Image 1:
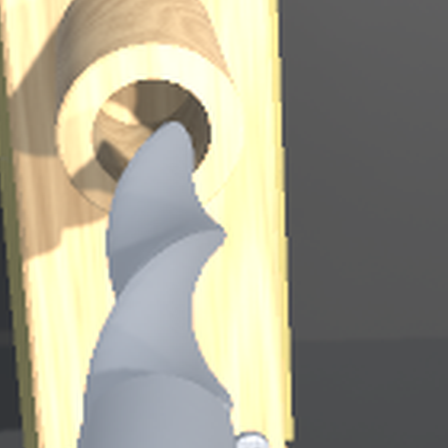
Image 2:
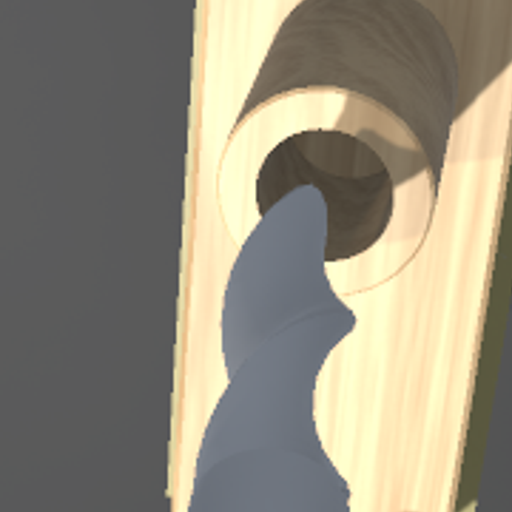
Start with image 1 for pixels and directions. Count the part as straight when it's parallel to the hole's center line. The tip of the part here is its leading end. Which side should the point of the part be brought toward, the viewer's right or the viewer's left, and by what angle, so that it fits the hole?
The viewer's left, 6°
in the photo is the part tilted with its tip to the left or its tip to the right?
right
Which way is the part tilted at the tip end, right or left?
Right
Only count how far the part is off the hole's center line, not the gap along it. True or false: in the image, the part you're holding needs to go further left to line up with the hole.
True
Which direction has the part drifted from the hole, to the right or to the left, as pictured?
It has drifted to the right.
